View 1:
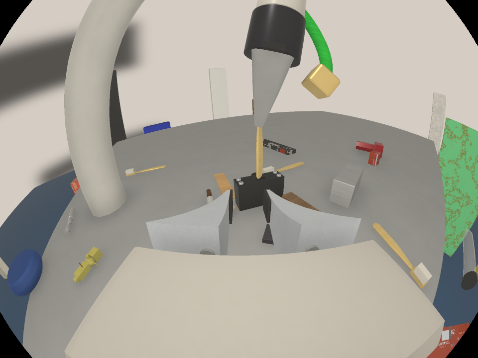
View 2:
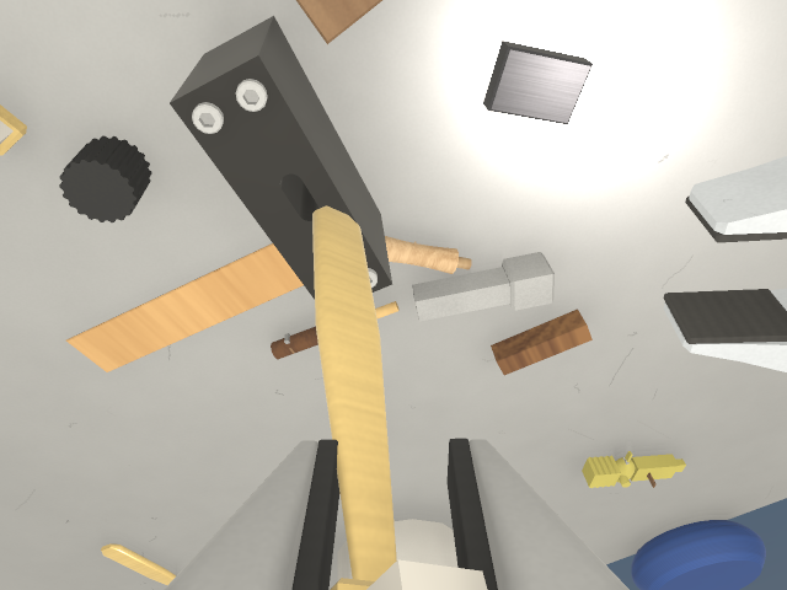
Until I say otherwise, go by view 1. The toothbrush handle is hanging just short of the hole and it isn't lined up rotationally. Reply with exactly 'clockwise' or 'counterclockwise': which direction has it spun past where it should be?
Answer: counterclockwise
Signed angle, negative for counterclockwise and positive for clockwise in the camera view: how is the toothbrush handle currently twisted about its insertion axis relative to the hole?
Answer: -35.3°
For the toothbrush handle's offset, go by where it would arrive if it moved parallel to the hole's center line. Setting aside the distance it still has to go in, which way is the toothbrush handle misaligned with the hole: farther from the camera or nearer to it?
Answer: Nearer
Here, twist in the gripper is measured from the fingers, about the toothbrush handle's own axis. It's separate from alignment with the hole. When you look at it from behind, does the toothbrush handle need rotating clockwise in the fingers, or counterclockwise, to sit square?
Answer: counterclockwise
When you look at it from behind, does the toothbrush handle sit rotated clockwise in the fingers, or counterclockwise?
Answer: clockwise
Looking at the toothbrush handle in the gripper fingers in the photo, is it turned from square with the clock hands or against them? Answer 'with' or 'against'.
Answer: with
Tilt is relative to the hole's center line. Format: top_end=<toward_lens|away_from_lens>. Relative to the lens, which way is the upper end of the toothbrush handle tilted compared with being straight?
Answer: top_end=toward_lens
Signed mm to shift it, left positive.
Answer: -1.9 mm
